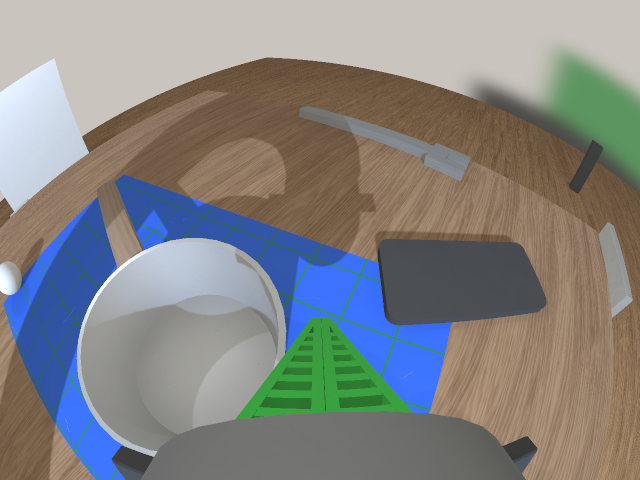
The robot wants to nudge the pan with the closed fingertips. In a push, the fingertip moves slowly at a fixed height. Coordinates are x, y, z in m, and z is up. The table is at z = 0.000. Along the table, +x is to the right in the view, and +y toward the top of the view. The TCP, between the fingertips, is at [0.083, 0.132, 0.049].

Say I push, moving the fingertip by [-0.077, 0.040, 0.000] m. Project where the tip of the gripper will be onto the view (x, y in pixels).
[196, 258]

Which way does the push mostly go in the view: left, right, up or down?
left

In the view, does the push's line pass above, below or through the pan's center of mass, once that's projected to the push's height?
Above it

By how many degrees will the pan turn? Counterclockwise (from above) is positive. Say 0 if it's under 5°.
32

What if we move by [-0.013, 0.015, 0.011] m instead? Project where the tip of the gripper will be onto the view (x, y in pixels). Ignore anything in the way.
[295, 285]

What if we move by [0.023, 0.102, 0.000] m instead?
[351, 192]

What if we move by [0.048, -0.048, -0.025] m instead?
[412, 416]

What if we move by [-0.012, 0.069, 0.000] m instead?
[302, 224]
